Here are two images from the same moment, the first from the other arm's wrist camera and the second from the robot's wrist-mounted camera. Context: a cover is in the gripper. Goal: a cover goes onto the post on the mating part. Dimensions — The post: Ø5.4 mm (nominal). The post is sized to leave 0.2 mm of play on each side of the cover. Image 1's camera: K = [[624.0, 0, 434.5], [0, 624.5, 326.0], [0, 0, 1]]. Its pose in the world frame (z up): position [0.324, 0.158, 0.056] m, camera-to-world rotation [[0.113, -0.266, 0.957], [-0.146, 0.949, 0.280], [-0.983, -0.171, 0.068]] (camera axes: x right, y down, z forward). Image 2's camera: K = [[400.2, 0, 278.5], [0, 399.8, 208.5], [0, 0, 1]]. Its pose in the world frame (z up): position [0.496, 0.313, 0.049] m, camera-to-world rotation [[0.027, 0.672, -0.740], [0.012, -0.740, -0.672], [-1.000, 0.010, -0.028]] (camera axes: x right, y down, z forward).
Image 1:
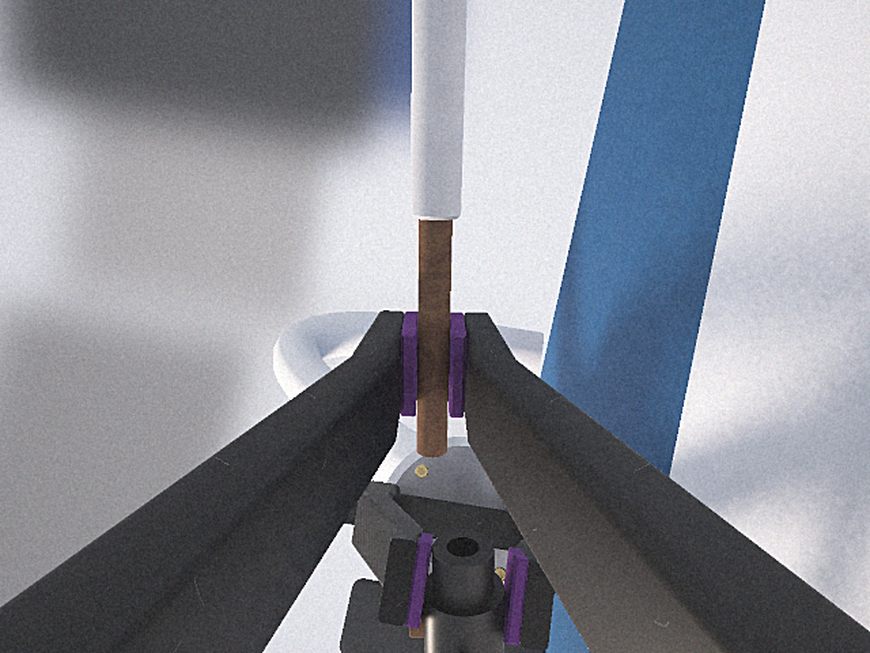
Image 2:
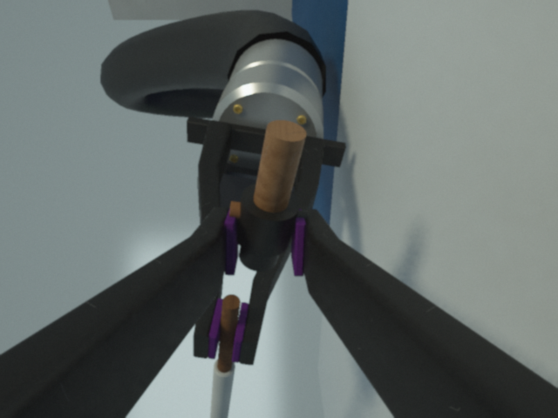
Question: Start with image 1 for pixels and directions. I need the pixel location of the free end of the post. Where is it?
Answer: [431, 450]
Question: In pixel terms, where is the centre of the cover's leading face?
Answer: [462, 546]
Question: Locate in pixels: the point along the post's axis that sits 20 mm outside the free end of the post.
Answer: [430, 547]
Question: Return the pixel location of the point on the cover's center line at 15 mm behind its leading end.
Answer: [463, 618]
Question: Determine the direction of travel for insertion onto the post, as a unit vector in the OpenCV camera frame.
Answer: [0.02, -0.96, -0.27]
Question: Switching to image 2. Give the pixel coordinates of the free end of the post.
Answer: [231, 301]
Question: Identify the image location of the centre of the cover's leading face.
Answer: [258, 257]
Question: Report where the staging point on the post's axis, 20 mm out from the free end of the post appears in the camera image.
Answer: [236, 258]
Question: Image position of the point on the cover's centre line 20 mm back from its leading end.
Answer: [269, 205]
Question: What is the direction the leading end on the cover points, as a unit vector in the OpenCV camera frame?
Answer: [-0.18, 0.74, 0.65]
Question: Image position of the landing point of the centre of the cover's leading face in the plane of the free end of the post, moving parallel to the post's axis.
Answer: [252, 290]
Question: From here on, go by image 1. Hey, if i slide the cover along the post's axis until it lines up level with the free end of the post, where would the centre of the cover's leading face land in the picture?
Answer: [465, 464]
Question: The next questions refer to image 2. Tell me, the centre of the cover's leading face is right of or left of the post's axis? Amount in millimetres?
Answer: 6 mm right
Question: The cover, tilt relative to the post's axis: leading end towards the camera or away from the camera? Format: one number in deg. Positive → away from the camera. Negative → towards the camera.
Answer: -1.1
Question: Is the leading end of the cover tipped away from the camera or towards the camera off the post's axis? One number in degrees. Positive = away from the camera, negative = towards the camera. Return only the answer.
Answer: -1.1
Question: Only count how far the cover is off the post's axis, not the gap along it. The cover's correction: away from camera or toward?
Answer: Toward the camera.
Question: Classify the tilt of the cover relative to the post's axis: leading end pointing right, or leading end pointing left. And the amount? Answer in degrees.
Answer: 2.4° left
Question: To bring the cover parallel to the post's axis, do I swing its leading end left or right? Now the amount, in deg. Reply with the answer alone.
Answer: 2.4° right
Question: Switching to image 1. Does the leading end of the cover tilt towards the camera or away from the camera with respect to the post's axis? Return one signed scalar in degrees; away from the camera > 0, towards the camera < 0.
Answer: 1.1
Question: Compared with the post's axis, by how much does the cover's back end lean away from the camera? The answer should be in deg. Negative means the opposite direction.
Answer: -1.1
